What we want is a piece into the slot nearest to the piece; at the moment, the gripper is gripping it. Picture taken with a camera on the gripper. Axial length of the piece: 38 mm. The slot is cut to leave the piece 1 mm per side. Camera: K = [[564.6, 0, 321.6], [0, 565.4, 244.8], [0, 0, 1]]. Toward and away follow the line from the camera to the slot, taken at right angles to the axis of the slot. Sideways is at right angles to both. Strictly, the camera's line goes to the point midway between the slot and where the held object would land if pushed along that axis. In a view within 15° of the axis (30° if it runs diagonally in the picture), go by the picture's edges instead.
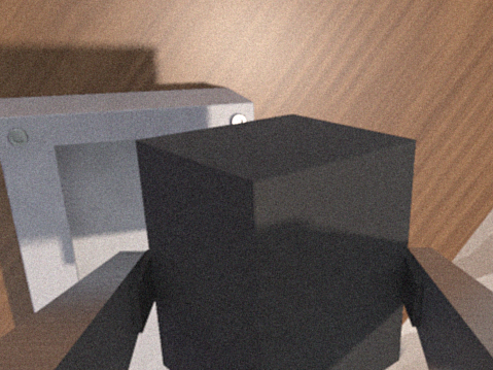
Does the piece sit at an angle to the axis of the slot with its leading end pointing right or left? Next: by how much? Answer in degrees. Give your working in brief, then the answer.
Leading end at [228, 236]
30 mm back along its center line: [314, 277]
If it were straight, that would be at [268, 292]
The difference has a component of 49.2 px right
At about 4.9 px/mm, that's 49.2 / 4.9 = 10.0 mm
Its rear end leans asin(10.0 / 30) = 19° that way, so its leading end points left
=> left, 19°
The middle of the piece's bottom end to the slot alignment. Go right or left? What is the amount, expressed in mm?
left, 18.4 mm
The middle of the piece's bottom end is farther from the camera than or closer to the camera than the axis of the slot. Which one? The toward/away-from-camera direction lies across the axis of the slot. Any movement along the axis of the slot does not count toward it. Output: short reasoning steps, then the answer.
Leading end at [228, 236], slot at [145, 226]
Gap along the axis ≈ 50.4 mm
Pushed straight in, it lands at [185, 177]
Its miss has a component of 25.5 px closer to the camera
Scale that way ≈ 3.0 px/mm
Offset = 25.5 / 3.0 = 8.5 mm
=> closer
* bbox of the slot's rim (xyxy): [53, 133, 218, 315]
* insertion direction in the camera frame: [-0.41, -0.38, 0.83]
